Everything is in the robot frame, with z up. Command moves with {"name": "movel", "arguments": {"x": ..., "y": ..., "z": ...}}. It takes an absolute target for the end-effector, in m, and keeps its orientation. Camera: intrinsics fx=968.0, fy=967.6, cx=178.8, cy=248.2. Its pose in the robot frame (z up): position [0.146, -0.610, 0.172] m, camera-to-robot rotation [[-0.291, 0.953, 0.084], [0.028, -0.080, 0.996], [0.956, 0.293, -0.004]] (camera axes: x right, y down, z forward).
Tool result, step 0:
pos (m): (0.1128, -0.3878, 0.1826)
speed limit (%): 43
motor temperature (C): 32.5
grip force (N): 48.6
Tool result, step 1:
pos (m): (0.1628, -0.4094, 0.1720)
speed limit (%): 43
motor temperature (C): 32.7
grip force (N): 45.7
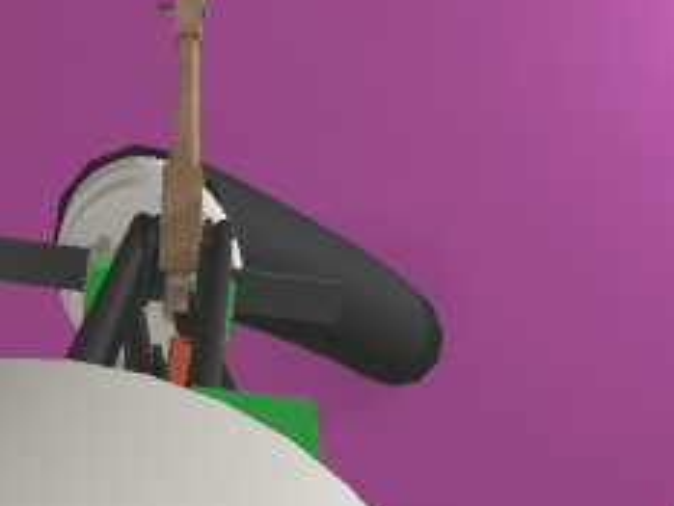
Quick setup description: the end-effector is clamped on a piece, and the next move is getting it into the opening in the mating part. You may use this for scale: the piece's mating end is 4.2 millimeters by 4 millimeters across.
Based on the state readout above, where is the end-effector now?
(0.1628, -0.4094, 0.1720)
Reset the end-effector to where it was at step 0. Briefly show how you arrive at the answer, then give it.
Now at (0.1628, -0.4094, 0.1720)
Move by (-0.0500, 0.0216, 0.0106)
x: 0.1628 - 0.0500 = 0.1128
y: -0.4094 + 0.0216 = -0.3878
z: 0.1720 + 0.0106 = 0.1826
Answer: {"name": "movel", "arguments": {"x": 0.1128, "y": -0.3878, "z": 0.1826}}
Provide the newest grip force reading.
45.7 N
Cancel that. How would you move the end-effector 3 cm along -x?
{"name": "movel", "arguments": {"x": 0.1328, "y": -0.4094, "z": 0.1720}}
